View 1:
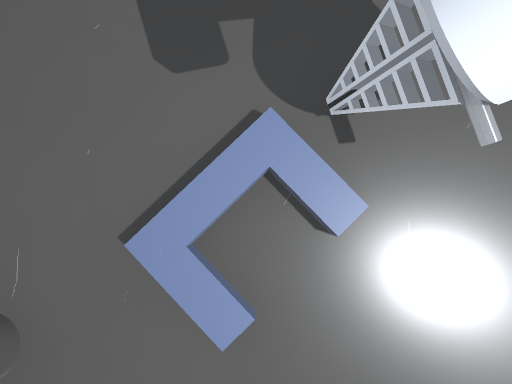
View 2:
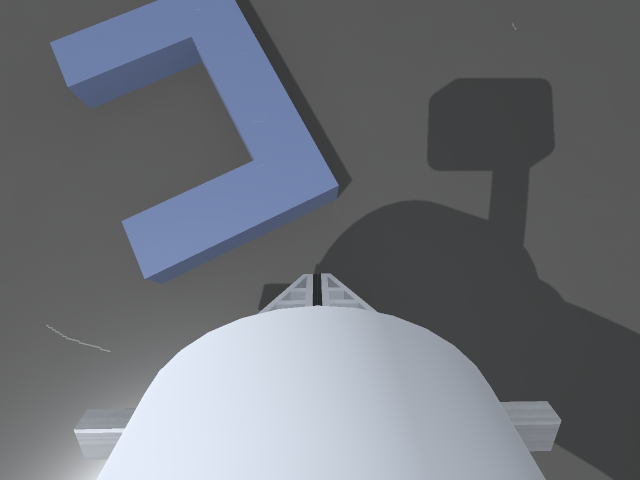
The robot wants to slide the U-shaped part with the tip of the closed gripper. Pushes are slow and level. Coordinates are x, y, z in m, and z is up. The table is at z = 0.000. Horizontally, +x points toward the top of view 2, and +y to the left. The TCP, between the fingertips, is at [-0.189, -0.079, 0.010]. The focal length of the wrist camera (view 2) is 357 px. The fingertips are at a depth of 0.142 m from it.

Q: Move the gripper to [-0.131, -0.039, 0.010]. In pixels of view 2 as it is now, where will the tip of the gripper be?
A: [225, 146]

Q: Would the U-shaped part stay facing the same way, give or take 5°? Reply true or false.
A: true

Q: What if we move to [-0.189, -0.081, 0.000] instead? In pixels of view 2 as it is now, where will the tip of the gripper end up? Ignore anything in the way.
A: [321, 281]

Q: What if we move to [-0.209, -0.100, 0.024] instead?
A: [380, 331]

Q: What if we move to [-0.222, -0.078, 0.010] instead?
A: [316, 367]
